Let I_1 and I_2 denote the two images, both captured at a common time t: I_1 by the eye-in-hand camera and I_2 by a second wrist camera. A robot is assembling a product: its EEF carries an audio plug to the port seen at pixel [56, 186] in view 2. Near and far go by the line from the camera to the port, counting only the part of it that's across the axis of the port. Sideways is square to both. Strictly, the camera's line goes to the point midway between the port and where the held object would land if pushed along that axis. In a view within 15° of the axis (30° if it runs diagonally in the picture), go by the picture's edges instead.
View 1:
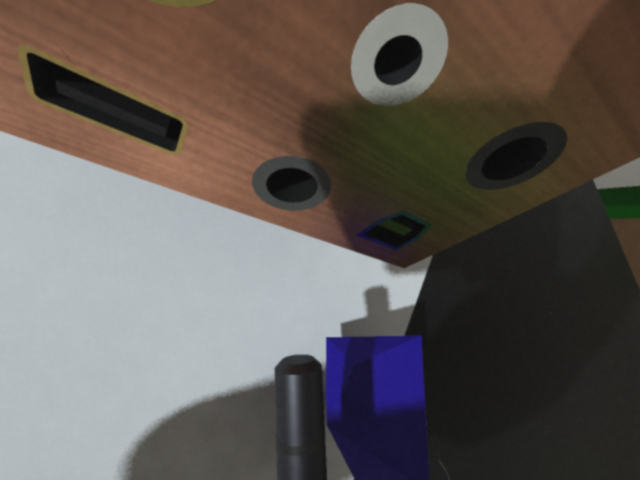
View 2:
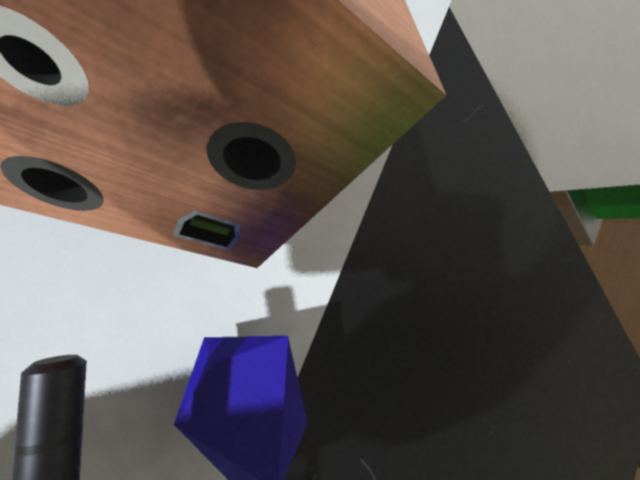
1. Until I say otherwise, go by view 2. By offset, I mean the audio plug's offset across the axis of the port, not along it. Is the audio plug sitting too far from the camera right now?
Yes
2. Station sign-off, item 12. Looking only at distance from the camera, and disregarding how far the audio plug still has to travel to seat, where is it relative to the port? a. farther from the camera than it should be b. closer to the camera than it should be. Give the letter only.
a
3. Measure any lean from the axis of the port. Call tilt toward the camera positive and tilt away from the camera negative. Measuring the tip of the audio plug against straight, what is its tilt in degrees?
+16°
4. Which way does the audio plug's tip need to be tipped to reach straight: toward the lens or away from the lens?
Away from the lens, by 16°.
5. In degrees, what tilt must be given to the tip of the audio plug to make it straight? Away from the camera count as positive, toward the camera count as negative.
+16°
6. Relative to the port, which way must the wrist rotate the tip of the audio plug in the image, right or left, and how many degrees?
Right, 18 degrees
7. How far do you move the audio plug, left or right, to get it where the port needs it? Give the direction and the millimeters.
8.6 mm left
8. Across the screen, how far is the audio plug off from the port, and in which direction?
8.6 mm to the right
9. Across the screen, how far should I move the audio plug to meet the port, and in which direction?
8.6 mm to the left
